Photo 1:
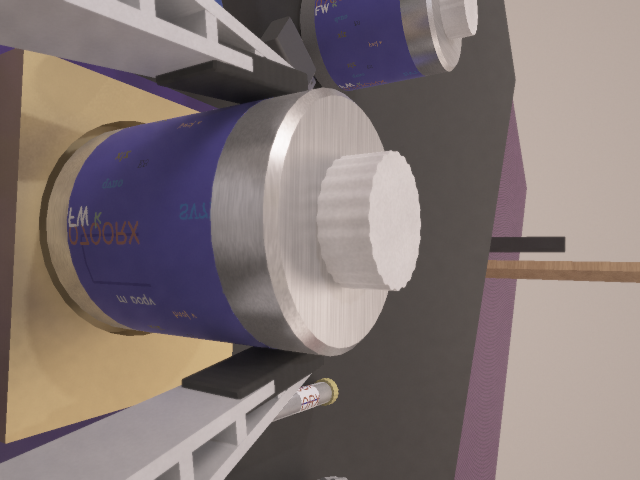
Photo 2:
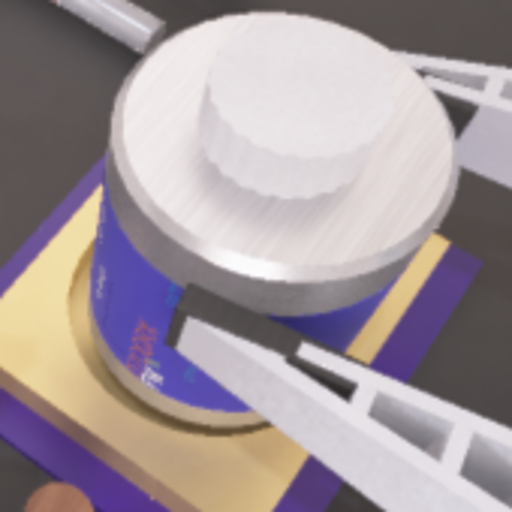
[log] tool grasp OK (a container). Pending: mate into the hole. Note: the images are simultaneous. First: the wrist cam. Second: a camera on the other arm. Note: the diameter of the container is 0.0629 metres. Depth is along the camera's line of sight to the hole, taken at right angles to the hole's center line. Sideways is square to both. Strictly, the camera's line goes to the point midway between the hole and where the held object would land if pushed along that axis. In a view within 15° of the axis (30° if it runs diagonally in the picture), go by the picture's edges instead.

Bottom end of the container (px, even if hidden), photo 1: [142, 229]
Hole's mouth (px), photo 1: [147, 228]
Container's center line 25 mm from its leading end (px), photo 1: [198, 227]
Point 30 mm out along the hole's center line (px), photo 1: [216, 226]
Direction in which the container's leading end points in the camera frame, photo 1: [-0.86, 0.01, 0.51]
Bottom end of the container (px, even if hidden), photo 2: [210, 312]
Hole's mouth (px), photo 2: [202, 309]
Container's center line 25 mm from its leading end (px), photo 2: [229, 263]
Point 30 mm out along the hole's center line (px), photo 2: [225, 249]
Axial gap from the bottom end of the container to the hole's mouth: 0.0 cm
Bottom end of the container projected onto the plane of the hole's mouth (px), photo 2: [210, 312]
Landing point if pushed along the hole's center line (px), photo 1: [141, 229]
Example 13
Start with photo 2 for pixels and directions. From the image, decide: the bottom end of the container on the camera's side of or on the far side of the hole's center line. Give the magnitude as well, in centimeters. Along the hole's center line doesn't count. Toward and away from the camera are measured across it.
0.0 cm
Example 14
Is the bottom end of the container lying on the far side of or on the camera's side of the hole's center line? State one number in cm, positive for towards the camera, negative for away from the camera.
0.0
